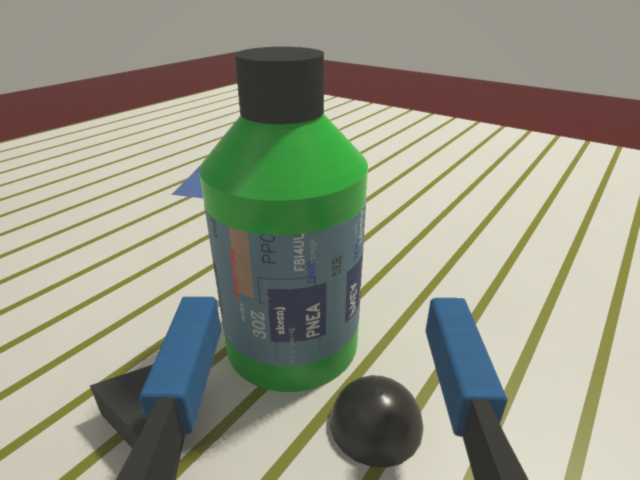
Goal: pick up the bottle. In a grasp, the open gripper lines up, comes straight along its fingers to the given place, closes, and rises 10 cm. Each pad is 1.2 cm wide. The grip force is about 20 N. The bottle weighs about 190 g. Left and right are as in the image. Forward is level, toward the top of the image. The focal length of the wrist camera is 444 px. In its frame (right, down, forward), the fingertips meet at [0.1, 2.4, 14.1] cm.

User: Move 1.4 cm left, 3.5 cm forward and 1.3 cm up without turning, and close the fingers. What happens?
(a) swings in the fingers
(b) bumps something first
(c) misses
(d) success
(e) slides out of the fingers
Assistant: d

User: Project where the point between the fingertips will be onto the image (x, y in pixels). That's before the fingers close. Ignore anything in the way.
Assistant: [285, 224]
